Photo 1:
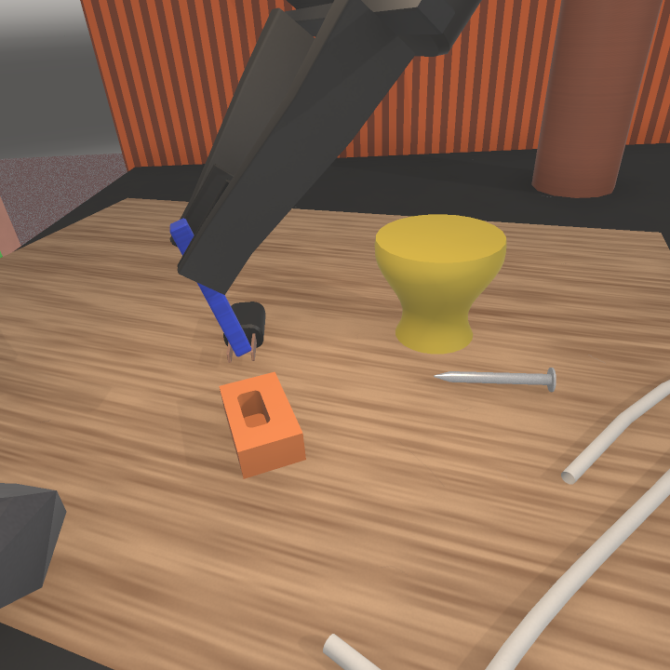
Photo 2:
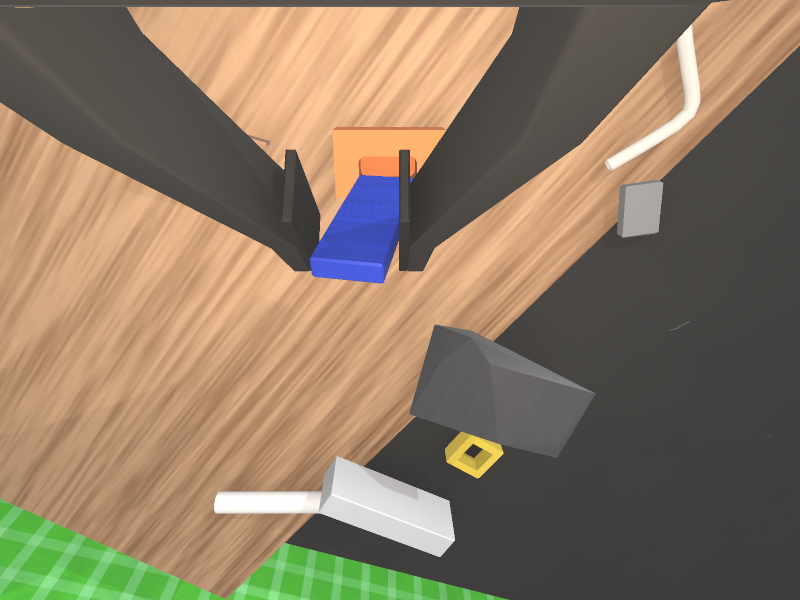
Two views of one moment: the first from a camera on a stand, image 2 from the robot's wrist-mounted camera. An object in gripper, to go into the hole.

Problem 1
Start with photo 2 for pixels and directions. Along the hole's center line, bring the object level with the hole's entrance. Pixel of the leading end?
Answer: (387, 169)

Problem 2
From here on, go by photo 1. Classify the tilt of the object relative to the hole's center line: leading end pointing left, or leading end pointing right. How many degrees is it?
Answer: 16° right

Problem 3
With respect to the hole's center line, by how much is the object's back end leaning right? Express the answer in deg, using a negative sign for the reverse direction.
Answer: -16

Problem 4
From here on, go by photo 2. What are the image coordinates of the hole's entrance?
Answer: (387, 169)

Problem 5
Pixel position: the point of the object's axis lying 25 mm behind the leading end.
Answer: (370, 219)

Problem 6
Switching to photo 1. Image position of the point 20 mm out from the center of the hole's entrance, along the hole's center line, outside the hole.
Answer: (246, 371)

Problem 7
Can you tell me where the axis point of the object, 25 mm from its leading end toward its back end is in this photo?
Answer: (213, 292)

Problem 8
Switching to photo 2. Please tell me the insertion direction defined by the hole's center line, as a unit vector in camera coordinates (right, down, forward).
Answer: [-0.02, -0.42, 0.91]

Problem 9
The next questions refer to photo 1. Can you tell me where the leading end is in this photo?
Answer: (241, 345)

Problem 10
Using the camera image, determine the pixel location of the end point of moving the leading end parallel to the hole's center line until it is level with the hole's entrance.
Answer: (253, 408)

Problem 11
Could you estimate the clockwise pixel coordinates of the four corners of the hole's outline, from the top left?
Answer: (236, 395), (258, 389), (271, 422), (247, 429)

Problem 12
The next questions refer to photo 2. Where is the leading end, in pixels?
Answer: (387, 184)

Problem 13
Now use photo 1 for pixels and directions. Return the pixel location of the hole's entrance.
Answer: (253, 408)

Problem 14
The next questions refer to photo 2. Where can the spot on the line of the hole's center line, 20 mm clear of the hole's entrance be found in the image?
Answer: (387, 177)

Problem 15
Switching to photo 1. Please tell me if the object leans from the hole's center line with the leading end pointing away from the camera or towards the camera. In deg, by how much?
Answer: 11° towards

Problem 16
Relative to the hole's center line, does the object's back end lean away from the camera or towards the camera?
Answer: Away
